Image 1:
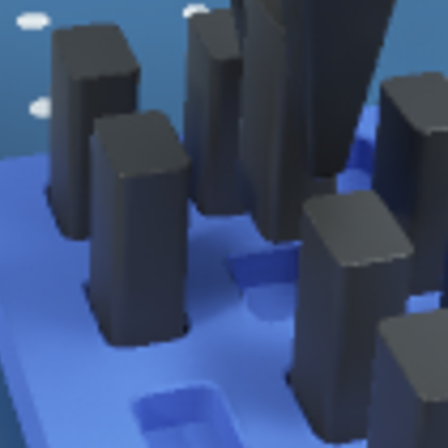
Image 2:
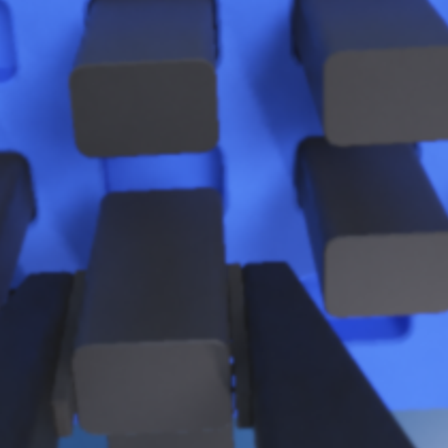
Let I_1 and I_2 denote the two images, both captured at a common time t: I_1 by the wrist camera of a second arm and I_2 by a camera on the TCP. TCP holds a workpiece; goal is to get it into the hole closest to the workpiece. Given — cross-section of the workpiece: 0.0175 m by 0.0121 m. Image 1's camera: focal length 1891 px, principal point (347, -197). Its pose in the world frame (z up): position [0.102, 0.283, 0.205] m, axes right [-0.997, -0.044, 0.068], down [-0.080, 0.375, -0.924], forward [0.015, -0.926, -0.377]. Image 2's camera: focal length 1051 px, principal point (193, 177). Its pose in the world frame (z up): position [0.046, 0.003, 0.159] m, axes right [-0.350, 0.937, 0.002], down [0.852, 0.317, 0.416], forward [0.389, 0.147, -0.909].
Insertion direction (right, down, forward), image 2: [0.00, -0.42, 0.91]
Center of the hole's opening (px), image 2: (164, 184)
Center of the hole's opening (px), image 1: (279, 281)
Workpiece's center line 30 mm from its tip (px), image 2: (155, 343)
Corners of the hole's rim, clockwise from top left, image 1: (224, 255), (297, 243), (336, 308), (259, 322)
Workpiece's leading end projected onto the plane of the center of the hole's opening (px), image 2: (165, 184)
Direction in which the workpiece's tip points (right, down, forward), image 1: [-0.07, 0.93, 0.37]
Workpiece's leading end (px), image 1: (284, 210)

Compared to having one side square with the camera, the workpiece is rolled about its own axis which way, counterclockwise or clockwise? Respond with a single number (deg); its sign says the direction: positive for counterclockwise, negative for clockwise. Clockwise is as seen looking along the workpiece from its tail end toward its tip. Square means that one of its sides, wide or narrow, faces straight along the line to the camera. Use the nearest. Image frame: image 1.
+21
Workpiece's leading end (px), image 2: (163, 226)
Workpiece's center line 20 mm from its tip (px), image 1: (291, 105)
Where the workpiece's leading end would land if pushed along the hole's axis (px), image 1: (279, 282)
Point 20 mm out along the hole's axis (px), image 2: (160, 245)
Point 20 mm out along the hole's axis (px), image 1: (285, 180)
